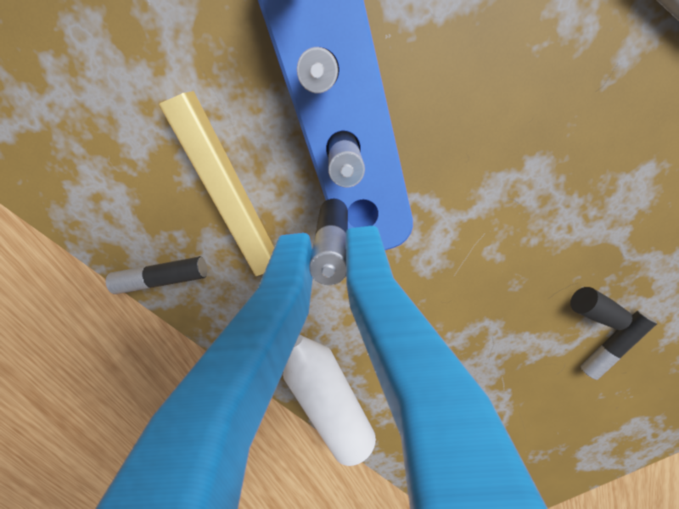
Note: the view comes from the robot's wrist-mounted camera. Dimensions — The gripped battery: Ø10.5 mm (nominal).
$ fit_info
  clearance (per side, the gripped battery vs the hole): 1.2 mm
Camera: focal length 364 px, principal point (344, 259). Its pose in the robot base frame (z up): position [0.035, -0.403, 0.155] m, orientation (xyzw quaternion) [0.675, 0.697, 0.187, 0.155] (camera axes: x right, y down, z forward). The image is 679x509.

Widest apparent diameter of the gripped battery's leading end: 27 px
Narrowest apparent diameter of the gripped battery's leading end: 25 px
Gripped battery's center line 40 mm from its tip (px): (329, 262)
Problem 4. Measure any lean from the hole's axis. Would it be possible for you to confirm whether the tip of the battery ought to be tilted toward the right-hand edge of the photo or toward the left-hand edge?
It ought to be tilted toward the left-hand edge.
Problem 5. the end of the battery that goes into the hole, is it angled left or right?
right
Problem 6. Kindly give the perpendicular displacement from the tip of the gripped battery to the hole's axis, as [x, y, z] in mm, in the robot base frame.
[3.7, 11.7, 0.0]
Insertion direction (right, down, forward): [-0.04, -0.47, 0.88]
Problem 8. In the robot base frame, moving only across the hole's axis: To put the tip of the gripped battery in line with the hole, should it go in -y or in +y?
+y
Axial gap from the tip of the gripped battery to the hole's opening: 7.3 mm
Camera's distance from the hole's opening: 14.6 cm
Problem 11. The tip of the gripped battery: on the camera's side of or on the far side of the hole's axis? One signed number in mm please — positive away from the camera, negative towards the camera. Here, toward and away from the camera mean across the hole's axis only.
-5.6
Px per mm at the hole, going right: 2.5
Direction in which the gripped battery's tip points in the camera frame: [0.01, -0.47, 0.88]
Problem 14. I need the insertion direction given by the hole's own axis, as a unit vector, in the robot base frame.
[0.00, 0.00, -1.00]
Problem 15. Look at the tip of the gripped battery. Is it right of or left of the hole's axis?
Left
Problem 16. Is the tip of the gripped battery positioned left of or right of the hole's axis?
Left
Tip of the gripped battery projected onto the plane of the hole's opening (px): (333, 204)
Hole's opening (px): (362, 214)
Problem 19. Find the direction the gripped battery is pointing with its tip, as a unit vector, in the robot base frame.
[0.00, 0.04, -1.00]
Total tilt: 2 degrees
